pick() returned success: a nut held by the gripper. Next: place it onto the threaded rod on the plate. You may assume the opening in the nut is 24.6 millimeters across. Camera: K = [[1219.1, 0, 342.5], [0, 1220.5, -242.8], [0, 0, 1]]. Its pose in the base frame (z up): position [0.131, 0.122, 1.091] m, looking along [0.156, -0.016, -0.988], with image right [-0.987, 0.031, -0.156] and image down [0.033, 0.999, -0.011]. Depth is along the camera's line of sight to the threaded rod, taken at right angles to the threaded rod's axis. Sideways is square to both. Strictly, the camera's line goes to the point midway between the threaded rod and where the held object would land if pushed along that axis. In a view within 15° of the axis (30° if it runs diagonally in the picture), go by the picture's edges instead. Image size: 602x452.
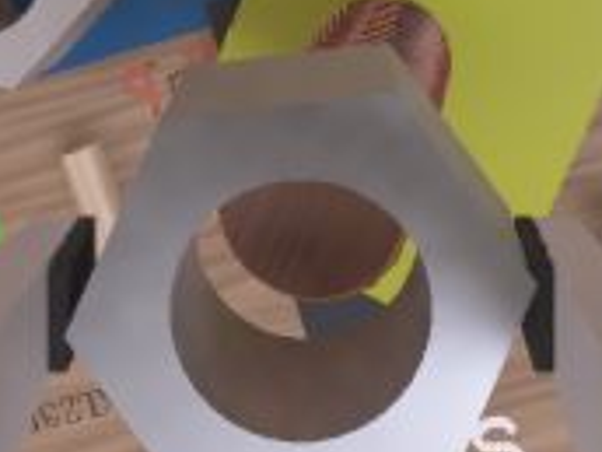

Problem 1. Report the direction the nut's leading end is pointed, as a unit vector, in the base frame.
[0.16, -0.02, -0.99]
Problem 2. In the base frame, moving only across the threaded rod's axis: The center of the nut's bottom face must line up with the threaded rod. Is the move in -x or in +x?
+x
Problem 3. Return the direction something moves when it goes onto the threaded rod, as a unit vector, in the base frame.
[0.00, 0.00, -1.00]
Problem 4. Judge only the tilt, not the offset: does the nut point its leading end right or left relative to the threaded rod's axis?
left
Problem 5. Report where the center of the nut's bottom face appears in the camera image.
(307, 226)
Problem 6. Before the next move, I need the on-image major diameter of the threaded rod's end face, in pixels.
192
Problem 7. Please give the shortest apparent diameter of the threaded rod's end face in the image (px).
179
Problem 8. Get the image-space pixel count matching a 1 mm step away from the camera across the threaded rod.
8.4
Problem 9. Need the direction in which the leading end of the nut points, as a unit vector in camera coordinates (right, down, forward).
[0.00, 0.00, 1.00]
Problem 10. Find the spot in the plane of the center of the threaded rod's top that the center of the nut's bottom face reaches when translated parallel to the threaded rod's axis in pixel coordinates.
(318, 203)
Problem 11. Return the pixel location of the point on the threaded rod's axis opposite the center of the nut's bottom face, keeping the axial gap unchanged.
(299, 226)
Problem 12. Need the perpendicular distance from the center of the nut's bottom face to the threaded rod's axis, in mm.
1
